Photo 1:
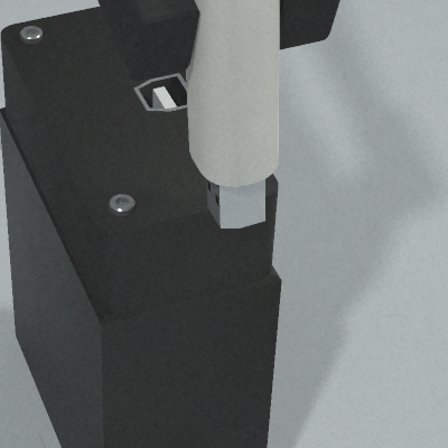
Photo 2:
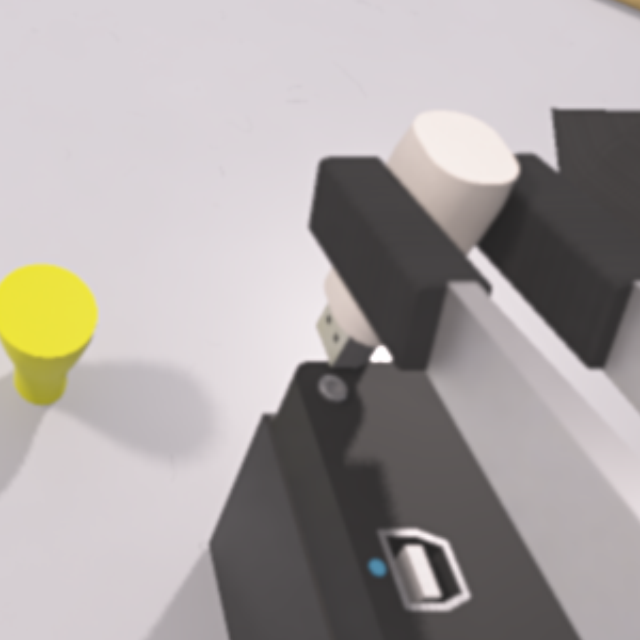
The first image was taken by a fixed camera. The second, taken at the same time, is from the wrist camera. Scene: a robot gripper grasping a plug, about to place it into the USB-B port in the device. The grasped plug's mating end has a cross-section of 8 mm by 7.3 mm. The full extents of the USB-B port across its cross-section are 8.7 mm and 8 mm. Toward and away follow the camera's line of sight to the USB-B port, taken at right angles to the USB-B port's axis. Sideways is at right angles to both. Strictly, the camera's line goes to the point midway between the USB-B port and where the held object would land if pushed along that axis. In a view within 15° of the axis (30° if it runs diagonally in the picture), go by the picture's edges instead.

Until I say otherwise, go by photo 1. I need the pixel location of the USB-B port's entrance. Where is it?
(164, 94)
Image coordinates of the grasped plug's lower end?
(234, 212)
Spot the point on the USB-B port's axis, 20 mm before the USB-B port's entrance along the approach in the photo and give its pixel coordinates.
(166, 1)
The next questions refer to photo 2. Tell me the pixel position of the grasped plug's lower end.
(342, 346)
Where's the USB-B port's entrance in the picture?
(424, 568)
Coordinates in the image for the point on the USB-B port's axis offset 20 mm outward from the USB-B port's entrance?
(474, 512)
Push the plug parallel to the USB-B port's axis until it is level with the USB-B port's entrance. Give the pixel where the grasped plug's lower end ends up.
(342, 348)
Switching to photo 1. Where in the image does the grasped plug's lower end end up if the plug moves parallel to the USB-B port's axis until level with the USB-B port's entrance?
(234, 214)
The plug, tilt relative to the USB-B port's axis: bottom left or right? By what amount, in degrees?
right, 3°
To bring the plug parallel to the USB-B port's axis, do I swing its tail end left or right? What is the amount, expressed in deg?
right, 3°
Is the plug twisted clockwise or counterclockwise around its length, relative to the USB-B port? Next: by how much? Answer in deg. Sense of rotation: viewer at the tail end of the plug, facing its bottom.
0°
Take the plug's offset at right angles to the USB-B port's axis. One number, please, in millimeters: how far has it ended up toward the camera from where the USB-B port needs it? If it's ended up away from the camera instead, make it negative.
+32.1 mm
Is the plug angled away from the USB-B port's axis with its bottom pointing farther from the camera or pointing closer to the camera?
farther
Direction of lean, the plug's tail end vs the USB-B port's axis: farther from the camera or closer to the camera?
closer
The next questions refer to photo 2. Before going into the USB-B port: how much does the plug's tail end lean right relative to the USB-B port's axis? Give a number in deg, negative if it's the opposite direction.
2
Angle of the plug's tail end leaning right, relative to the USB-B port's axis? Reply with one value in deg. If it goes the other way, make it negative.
2
